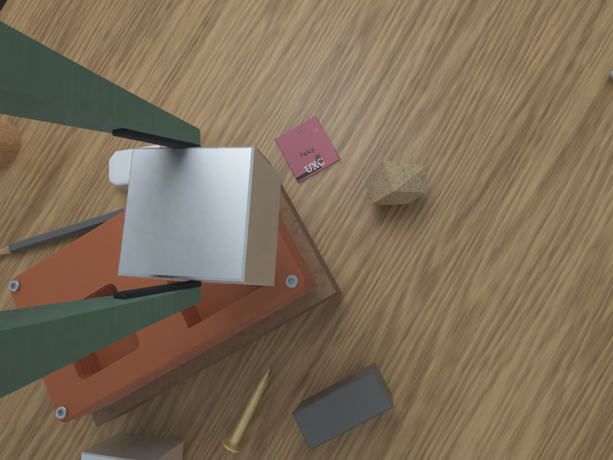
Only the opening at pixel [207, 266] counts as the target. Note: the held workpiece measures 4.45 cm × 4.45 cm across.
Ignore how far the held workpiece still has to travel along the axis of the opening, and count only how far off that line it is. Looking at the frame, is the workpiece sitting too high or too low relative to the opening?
Too high
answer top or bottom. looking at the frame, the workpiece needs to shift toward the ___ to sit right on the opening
bottom
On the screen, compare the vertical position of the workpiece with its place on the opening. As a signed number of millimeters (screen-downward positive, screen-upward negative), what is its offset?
-18.3 mm
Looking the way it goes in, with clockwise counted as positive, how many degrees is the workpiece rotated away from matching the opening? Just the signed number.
+32
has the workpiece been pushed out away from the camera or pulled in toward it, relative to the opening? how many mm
pulled in toward the camera, 19.6 mm
